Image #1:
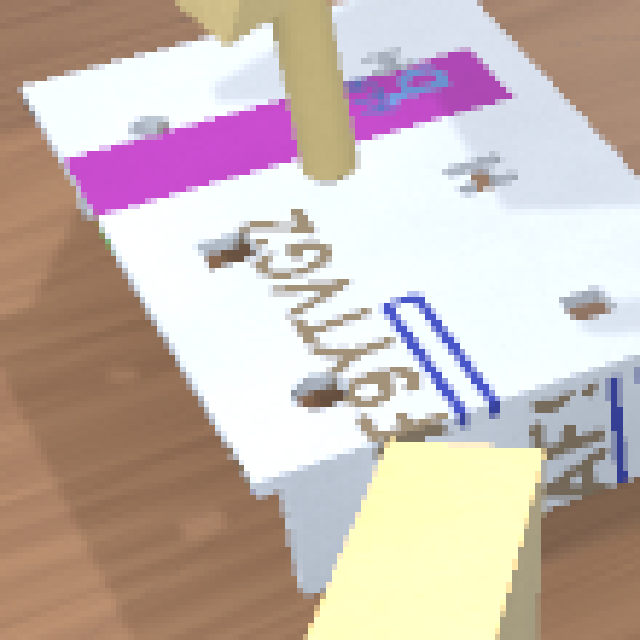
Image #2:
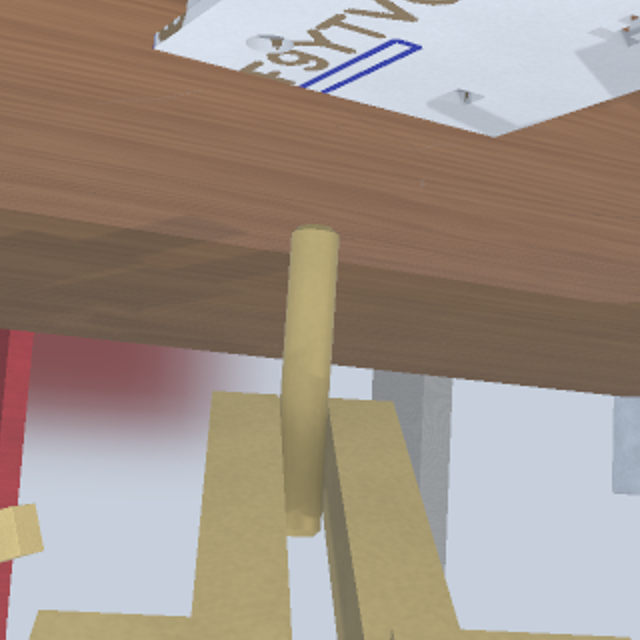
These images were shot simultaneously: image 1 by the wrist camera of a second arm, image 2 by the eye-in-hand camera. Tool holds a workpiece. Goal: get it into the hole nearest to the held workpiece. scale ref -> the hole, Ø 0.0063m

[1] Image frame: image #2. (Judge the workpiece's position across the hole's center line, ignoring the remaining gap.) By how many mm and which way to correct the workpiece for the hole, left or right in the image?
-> 7 mm left

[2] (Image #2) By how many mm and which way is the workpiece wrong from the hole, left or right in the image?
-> 7 mm right
